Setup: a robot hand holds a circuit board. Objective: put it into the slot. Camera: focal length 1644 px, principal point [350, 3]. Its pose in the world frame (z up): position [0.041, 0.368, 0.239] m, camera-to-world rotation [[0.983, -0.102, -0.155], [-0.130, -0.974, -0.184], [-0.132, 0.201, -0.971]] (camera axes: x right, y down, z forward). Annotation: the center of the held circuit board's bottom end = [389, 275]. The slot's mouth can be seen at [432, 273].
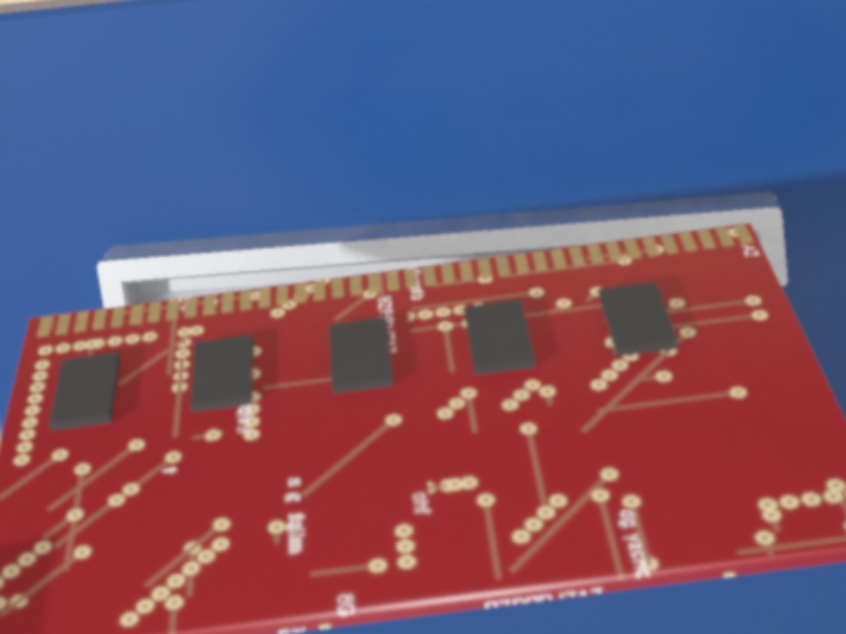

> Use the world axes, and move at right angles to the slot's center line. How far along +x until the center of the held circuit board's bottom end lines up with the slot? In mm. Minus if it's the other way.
0.9
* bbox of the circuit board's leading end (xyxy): [45, 223, 734, 326]
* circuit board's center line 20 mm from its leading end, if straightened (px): [366, 349]
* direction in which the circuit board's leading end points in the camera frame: [-0.04, -0.42, 0.91]
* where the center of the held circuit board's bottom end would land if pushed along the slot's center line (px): [414, 190]
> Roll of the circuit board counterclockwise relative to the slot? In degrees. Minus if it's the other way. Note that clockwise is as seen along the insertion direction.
-0.6
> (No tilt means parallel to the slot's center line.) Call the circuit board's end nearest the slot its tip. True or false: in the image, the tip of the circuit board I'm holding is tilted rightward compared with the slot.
False
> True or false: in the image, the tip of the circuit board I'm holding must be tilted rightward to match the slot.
True
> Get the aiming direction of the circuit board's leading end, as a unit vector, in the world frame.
[-0.13, 0.24, -0.96]
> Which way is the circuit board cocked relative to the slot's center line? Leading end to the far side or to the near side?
near side
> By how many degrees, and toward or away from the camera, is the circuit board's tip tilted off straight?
10.5 degrees, toward the camera.
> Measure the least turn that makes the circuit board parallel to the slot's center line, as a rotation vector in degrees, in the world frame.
[-14, -8, 0]
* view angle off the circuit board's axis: 34.2 degrees
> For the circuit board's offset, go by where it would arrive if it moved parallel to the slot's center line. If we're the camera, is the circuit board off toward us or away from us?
toward us
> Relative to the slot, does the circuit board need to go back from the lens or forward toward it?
Back from the lens, 10.2 mm.
